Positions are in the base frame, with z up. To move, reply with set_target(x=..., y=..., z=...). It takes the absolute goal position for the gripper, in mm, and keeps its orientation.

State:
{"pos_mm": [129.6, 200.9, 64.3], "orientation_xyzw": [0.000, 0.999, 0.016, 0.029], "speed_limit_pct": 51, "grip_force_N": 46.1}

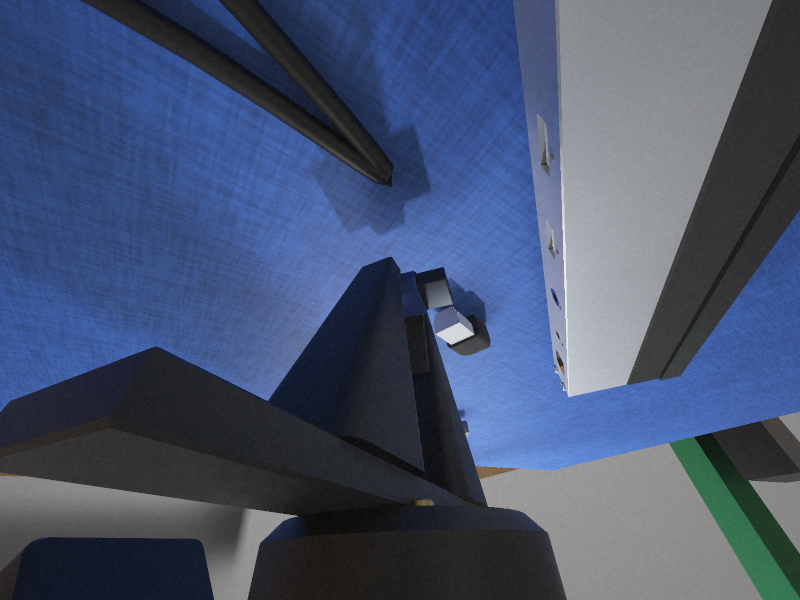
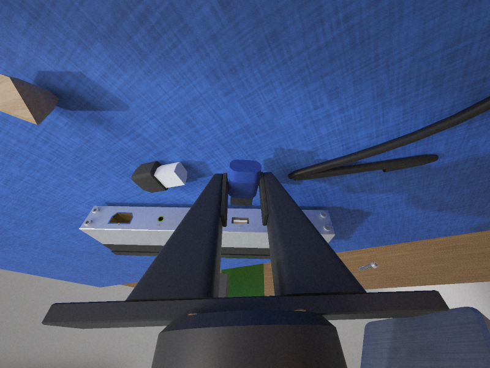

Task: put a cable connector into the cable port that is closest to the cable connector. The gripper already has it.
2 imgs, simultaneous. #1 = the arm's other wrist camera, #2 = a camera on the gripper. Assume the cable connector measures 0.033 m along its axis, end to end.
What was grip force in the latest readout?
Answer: 46.1 N
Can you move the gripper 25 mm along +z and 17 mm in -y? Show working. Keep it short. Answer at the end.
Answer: Now at [129.6, 200.9, 64.3]
Move by [0.0, -17.0, 25.0]
x: 129.6 + 0.0 = 129.6
y: 200.9 - 17.0 = 183.9
z: 64.3 + 25.0 = 89.3
Final answer: set_target(x=129.6, y=183.9, z=89.3)
